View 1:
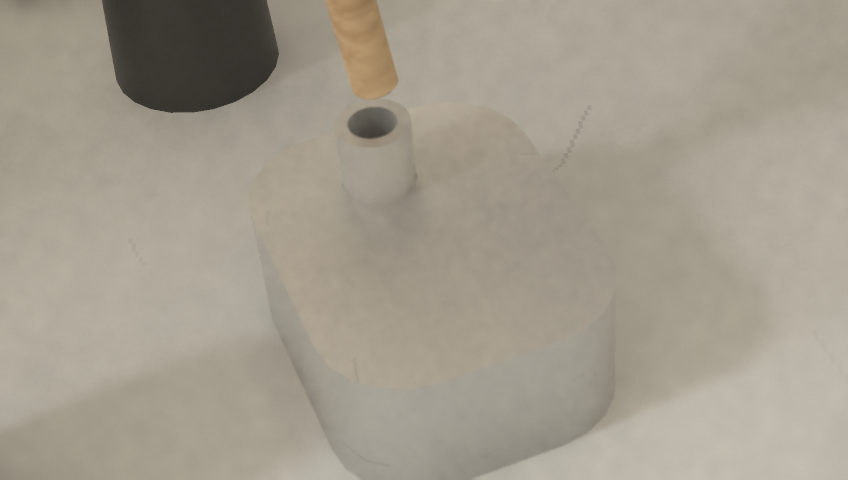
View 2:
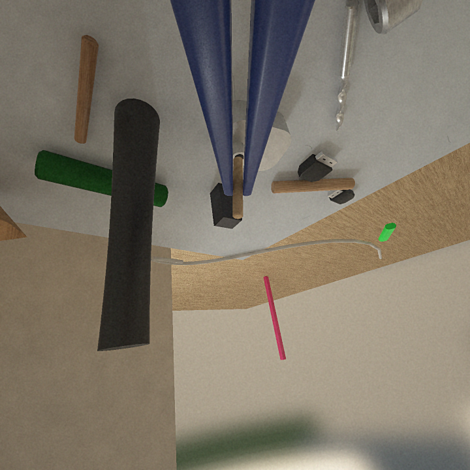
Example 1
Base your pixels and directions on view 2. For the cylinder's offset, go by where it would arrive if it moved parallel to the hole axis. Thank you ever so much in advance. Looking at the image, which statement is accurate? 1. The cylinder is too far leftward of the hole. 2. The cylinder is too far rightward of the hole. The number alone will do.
1
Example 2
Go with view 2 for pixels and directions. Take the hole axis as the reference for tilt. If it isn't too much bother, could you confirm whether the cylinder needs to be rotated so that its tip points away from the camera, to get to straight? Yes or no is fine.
Yes
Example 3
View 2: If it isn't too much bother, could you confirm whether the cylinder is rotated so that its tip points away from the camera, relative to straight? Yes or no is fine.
No
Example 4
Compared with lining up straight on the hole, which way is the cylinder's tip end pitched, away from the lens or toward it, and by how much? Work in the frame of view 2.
Toward the lens, 1.6°
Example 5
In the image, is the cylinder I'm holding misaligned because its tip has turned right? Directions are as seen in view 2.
Yes
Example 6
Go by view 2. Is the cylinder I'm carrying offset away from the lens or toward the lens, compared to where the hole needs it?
It's offset toward the lens.
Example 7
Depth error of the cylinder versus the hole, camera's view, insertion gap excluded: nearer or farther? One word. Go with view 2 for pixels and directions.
nearer
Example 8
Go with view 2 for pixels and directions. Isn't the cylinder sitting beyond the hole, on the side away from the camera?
No
